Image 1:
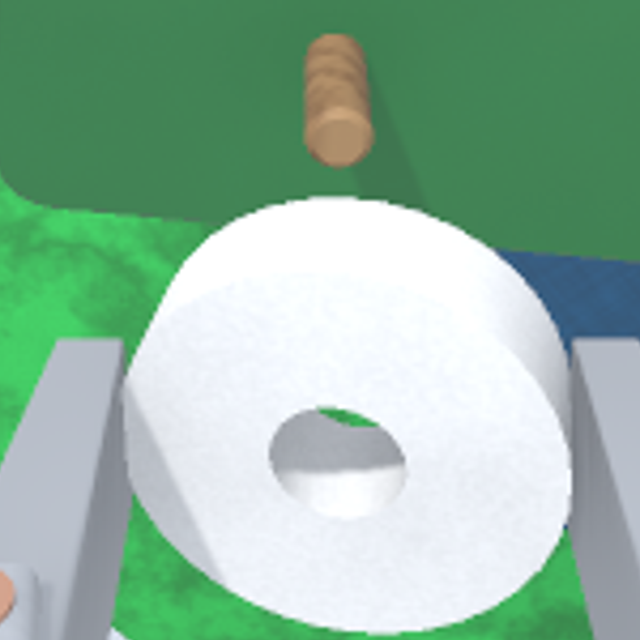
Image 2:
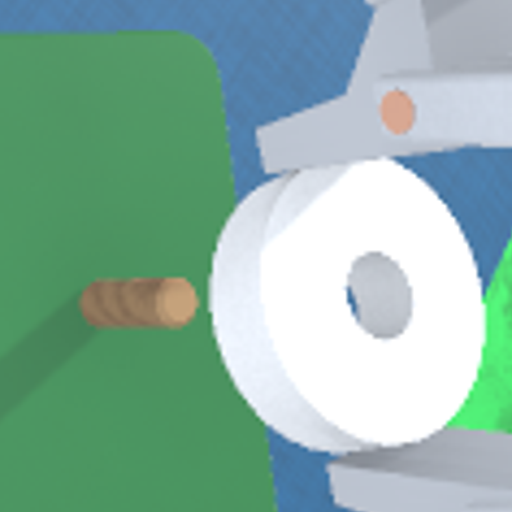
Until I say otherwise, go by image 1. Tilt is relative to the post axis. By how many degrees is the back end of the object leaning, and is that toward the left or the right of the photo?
11°, toward the left.

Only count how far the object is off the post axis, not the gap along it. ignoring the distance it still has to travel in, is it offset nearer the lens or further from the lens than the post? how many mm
further from the lens, 3.7 mm

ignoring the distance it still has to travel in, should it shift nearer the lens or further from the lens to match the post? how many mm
nearer the lens, 3.7 mm

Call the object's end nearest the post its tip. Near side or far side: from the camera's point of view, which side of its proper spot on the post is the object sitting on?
Far side
